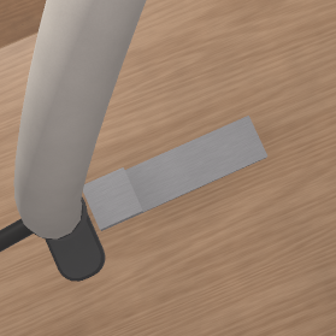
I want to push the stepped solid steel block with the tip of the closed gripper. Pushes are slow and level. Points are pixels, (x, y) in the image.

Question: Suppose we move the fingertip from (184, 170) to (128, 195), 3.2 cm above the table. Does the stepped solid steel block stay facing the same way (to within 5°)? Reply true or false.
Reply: true
